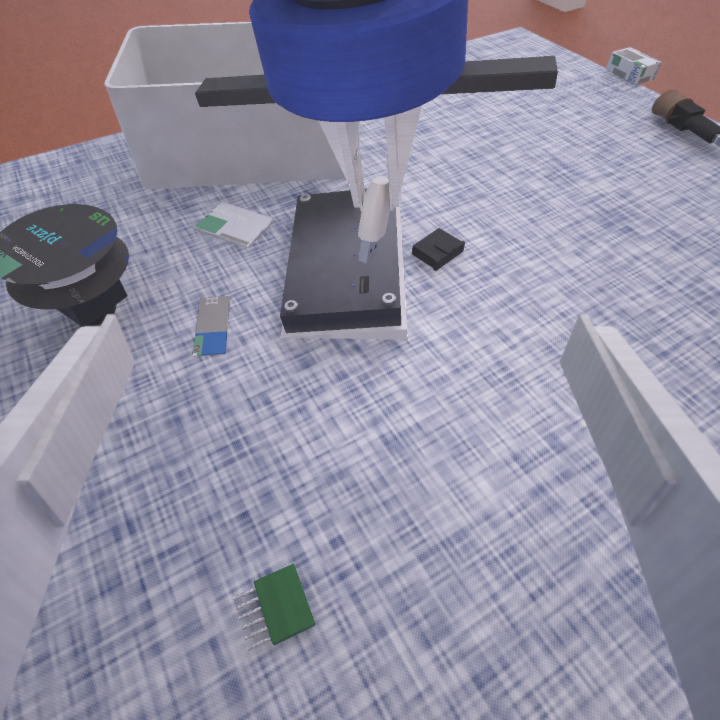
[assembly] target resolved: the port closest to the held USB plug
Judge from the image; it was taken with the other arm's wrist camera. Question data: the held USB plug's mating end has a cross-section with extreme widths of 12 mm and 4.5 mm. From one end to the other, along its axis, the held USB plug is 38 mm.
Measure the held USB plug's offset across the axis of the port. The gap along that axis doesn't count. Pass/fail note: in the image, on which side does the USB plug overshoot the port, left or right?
Right
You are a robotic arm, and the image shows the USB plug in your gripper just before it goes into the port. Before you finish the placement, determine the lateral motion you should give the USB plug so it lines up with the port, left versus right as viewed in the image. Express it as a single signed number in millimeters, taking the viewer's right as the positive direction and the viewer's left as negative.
-3.5 mm
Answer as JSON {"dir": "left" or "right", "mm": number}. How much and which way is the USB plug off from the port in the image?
{"dir": "right", "mm": 3.5}
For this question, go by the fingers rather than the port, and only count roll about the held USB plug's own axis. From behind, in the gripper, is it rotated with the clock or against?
with
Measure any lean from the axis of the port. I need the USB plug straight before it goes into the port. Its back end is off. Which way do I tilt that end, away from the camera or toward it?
Toward the camera.
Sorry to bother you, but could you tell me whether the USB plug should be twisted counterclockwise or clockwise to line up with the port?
Counterclockwise
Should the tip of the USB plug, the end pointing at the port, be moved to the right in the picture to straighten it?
Yes
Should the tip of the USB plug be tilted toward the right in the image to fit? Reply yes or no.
yes
